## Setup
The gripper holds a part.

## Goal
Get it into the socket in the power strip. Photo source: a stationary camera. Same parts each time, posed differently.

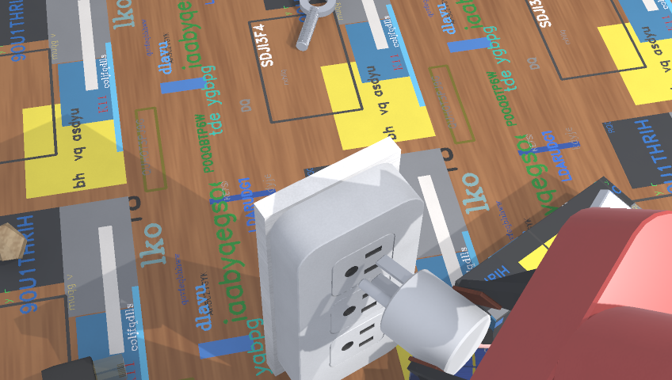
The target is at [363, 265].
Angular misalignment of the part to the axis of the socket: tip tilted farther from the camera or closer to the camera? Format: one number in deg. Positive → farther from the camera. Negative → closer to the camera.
-6
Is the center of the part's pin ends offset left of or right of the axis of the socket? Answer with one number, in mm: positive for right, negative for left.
0
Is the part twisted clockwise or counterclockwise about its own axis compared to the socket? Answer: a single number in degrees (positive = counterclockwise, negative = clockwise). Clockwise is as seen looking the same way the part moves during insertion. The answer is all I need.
-10

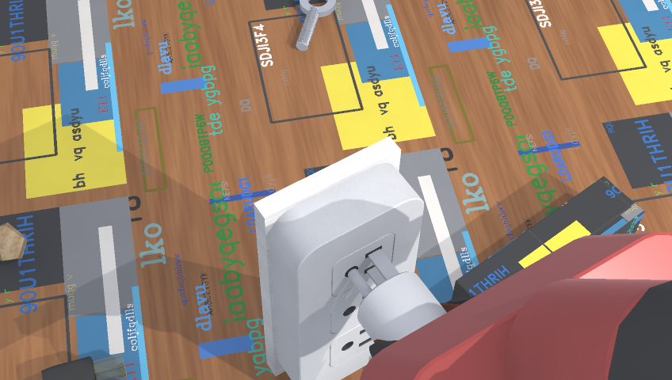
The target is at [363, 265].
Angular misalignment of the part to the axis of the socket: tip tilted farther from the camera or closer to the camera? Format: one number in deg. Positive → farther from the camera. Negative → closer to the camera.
0
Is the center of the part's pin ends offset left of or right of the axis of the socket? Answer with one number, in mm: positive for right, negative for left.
0
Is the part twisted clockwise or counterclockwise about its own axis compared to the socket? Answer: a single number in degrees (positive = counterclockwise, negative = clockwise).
0

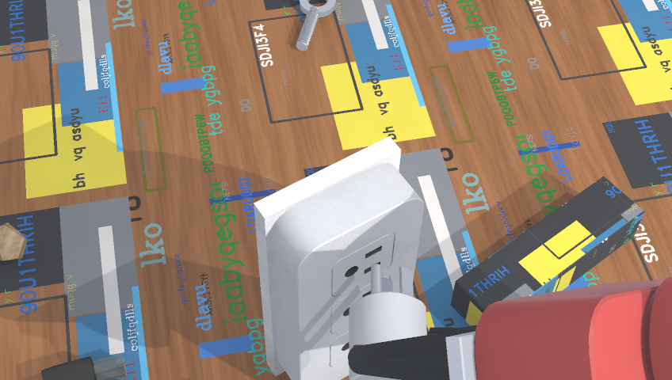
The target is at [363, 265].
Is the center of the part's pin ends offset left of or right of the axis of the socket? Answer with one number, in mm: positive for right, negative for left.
7
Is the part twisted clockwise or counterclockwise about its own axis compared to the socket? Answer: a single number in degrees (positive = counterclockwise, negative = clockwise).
-37

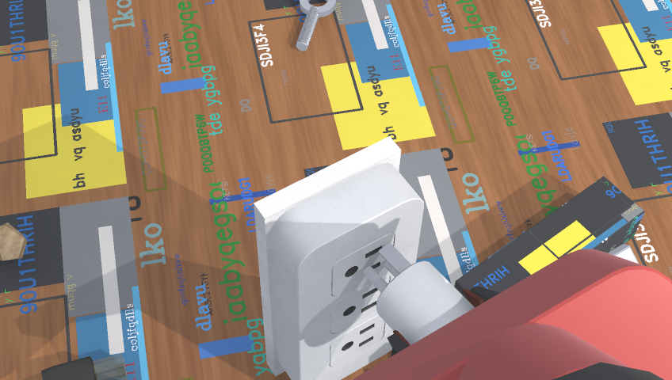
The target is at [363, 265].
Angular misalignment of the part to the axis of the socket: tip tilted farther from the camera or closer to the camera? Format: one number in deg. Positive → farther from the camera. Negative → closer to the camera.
1
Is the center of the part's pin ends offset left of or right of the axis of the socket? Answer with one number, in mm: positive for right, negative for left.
6
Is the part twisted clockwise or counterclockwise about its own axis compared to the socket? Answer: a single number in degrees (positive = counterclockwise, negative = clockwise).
14

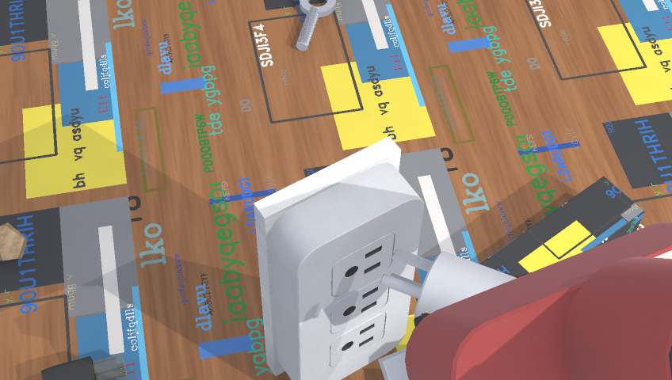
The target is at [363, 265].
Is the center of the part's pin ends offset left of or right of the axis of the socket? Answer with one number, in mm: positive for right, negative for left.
6
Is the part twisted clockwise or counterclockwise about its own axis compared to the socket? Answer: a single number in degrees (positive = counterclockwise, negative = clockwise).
-23

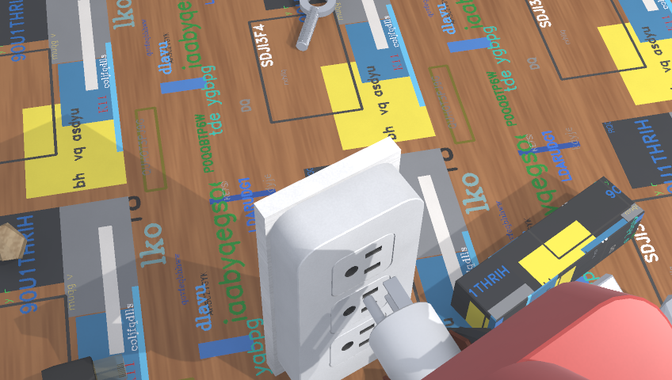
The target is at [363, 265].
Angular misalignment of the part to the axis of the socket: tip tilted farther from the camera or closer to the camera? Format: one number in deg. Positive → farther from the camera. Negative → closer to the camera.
2
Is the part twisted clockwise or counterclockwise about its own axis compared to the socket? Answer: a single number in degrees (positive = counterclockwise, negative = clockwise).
7
